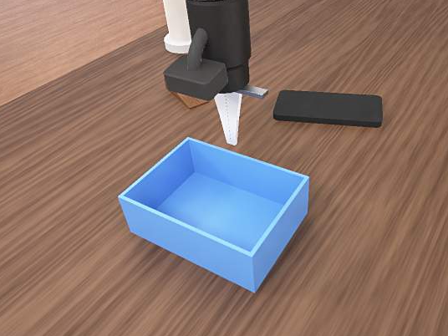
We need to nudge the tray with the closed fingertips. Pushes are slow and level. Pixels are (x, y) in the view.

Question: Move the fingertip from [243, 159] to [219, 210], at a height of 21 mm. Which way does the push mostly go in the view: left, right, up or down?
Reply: down

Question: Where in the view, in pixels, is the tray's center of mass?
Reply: [218, 210]

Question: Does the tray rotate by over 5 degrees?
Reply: No.
